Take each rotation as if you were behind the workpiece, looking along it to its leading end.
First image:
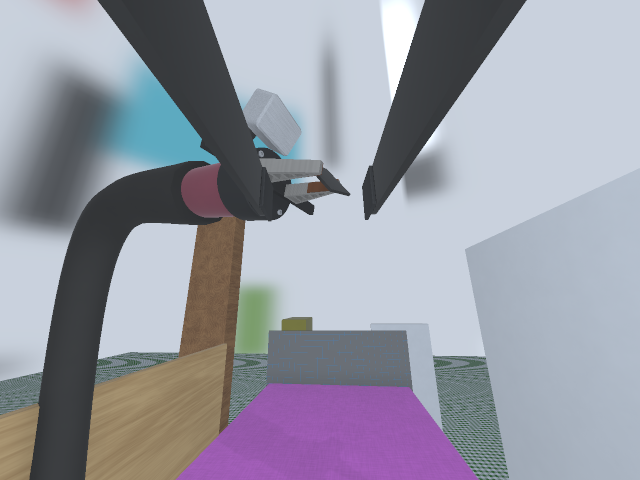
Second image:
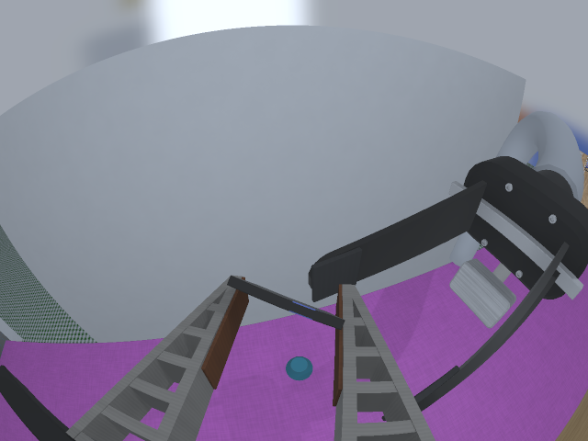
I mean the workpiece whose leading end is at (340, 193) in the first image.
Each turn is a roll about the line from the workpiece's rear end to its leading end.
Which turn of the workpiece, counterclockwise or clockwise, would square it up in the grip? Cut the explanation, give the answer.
Counterclockwise
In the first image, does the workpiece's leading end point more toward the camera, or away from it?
Toward
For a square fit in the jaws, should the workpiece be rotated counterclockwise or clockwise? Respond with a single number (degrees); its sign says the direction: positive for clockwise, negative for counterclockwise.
-17
